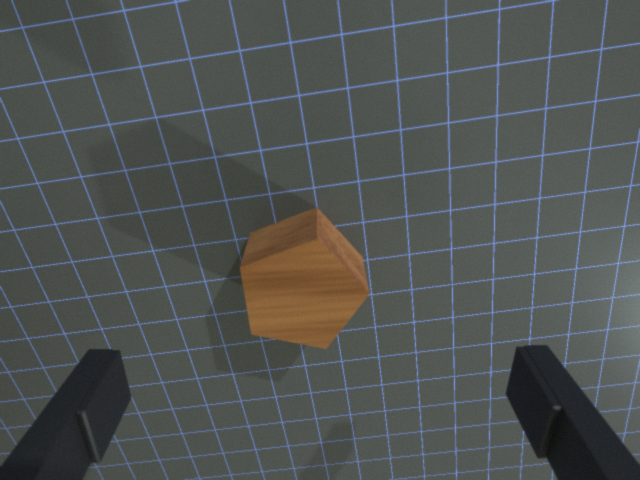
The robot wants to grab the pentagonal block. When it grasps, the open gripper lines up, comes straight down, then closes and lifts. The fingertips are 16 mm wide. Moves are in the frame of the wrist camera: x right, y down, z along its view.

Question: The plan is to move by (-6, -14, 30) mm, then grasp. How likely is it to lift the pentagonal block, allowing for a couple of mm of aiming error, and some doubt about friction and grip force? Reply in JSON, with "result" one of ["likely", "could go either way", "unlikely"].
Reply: {"result": "could go either way"}

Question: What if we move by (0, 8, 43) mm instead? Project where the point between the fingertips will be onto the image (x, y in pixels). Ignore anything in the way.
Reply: (319, 358)
